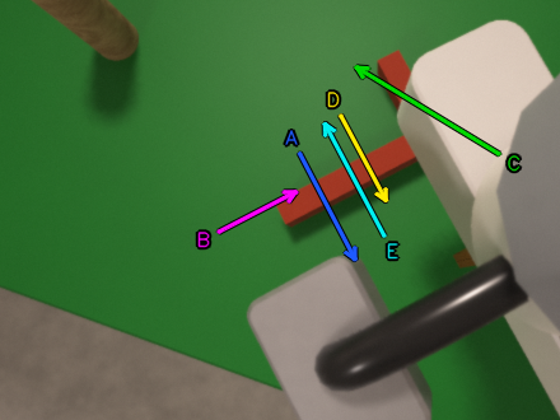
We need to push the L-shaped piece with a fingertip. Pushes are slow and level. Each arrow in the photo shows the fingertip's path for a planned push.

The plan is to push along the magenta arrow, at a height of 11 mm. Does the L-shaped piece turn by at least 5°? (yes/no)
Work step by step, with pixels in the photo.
The push goes from (219, 231) to (295, 192).
In the photo, it goes mostly right.
The center of mass is at (375, 149).
The push's line passes through the center of mass.
Pushing right, through the center of mass, slides it with almost no turn.
Answer: no
